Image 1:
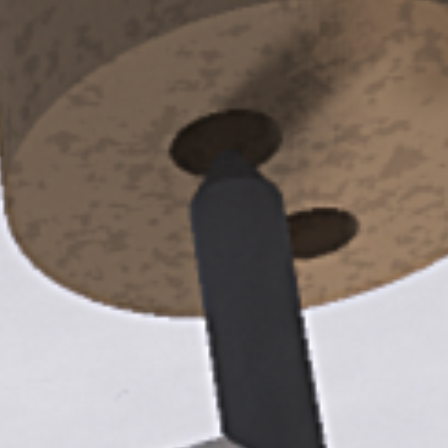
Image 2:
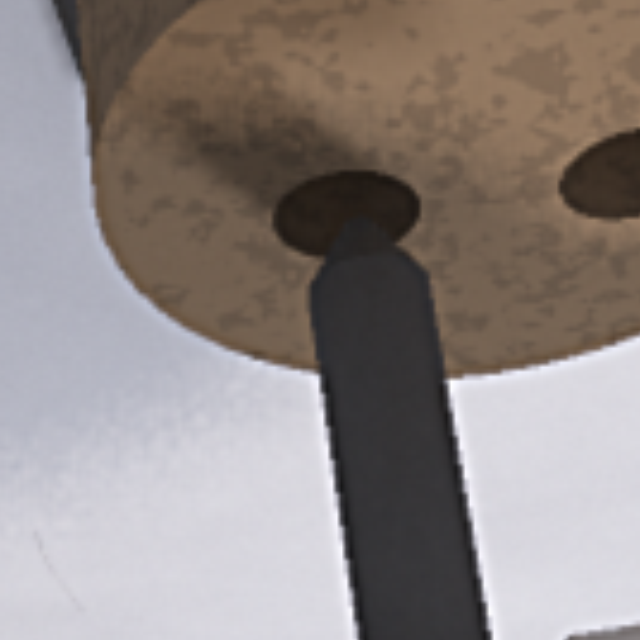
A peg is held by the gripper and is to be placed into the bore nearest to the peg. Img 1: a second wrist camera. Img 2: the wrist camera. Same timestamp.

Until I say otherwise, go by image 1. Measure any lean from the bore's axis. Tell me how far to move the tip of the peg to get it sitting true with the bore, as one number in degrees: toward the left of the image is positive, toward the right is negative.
2°

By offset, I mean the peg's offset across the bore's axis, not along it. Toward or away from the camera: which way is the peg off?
Away from the camera
